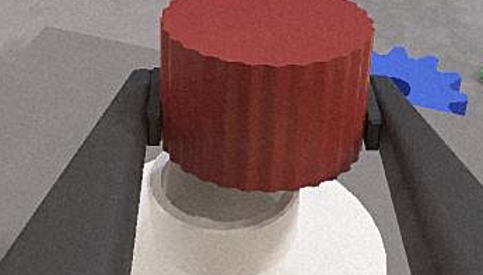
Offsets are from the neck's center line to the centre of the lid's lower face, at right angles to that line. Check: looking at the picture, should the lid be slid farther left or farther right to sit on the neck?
Farther left

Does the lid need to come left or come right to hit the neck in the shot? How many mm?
Left, 5.2 mm

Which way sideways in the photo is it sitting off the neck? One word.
right

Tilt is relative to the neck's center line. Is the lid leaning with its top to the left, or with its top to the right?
Top to the right

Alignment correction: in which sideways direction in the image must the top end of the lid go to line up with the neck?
Left

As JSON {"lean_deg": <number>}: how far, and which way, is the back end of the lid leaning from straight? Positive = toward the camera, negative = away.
{"lean_deg": -10}

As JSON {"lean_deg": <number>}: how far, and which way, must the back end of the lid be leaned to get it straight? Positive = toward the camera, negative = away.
{"lean_deg": 10}

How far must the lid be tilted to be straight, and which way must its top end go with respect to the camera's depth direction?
10 degrees, top end toward the camera

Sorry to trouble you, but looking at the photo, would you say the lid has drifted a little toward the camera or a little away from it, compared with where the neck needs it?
toward

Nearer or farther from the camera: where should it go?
farther
